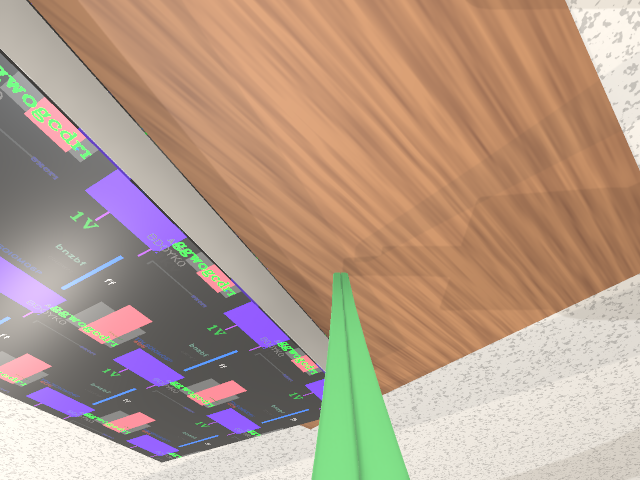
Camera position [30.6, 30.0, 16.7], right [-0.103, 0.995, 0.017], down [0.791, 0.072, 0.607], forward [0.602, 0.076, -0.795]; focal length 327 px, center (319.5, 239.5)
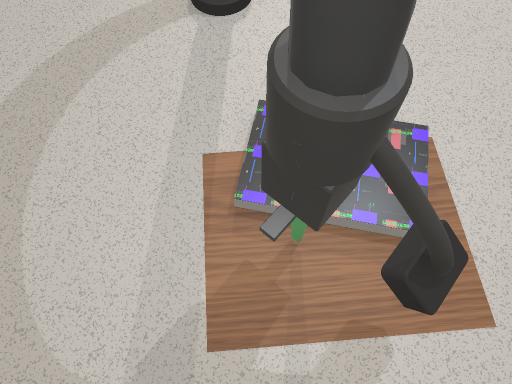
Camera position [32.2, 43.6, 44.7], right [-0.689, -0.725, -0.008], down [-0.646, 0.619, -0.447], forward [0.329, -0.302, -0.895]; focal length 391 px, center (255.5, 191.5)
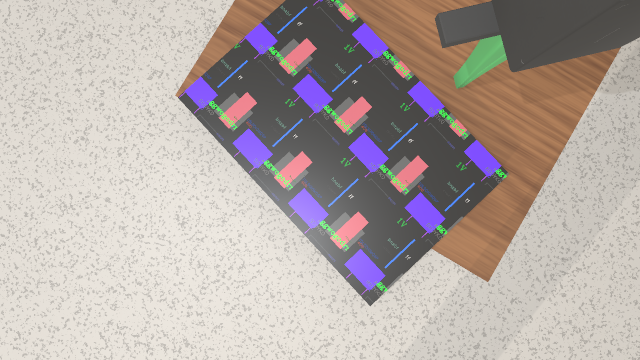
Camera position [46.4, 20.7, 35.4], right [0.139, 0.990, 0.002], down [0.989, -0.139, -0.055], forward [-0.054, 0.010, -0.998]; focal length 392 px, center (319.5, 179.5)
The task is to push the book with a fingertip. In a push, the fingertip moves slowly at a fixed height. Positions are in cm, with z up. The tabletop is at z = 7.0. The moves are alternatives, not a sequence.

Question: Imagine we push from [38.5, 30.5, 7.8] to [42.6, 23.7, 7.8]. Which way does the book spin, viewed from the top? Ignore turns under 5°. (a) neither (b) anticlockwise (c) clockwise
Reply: c

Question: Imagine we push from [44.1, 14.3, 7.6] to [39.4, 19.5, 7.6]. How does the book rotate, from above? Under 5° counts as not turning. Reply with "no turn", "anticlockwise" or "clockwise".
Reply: clockwise

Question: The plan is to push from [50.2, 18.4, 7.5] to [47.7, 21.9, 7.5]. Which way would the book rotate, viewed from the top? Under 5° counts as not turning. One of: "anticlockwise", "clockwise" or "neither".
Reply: anticlockwise

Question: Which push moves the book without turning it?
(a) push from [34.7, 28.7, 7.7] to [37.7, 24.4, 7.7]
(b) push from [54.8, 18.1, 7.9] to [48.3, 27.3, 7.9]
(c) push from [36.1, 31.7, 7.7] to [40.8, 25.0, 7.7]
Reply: (c)

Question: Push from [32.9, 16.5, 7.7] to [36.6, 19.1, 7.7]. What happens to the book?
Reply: It slides along with almost no turn.

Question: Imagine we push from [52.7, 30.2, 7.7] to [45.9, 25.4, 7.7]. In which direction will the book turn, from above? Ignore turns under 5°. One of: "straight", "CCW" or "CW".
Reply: straight

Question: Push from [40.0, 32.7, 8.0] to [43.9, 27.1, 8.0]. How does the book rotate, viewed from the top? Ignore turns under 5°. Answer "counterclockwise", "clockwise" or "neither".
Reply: clockwise

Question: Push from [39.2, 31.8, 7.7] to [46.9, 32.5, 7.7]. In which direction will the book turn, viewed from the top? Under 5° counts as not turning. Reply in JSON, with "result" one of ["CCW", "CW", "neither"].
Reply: {"result": "CW"}
